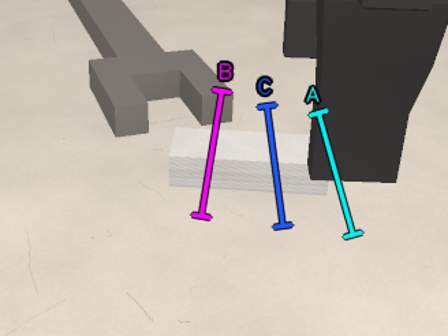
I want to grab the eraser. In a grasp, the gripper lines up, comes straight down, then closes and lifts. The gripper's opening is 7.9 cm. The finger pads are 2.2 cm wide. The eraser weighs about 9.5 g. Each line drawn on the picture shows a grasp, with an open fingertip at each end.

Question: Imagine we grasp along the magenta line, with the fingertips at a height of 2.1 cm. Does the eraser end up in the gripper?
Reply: No
